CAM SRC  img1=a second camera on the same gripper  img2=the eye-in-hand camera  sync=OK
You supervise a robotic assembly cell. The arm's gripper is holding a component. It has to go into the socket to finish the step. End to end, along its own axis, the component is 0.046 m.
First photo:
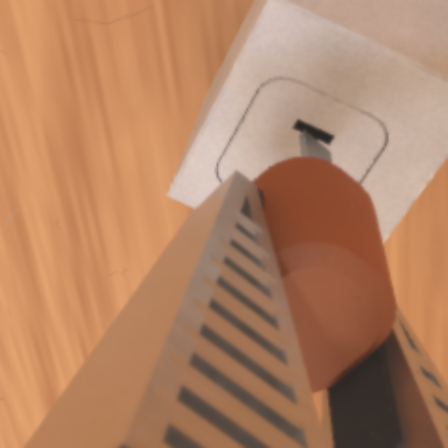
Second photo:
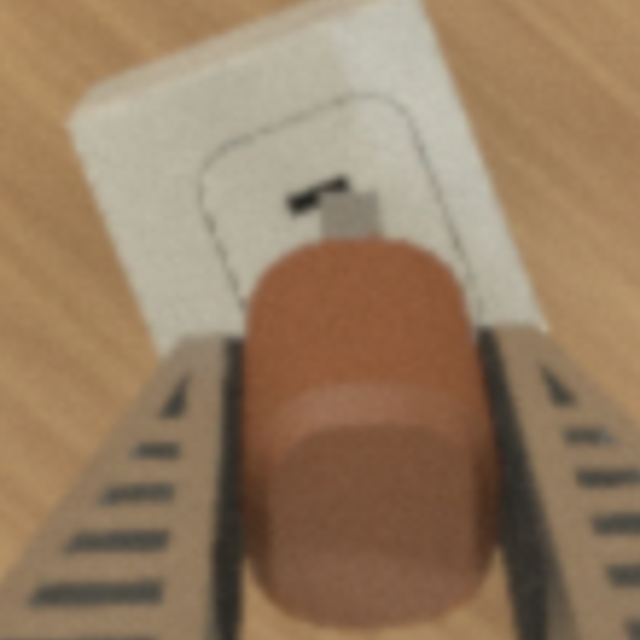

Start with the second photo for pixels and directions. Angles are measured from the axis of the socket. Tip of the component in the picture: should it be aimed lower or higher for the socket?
lower

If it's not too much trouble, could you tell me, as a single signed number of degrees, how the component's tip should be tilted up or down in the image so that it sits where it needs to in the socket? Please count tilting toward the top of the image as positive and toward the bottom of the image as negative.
-17°

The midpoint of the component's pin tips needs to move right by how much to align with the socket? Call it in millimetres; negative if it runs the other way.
-0.8

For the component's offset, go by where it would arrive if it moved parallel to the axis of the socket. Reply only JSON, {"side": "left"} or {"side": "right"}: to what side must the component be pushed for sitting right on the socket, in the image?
{"side": "left"}

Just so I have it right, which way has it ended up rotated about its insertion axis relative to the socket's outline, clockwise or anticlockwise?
Clockwise

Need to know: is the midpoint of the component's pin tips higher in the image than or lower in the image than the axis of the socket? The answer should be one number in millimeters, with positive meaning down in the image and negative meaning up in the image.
-0.8

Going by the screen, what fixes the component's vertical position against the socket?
Bring it lower
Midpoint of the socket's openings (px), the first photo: [299, 155]
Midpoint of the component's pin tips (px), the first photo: [289, 166]
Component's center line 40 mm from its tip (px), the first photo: [302, 306]
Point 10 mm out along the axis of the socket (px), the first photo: [289, 193]
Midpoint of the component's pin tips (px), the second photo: [349, 248]
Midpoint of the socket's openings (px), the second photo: [340, 249]
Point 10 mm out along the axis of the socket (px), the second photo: [344, 271]
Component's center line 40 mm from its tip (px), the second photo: [368, 484]
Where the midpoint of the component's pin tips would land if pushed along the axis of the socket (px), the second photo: [348, 242]
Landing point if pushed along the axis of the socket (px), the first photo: [292, 154]
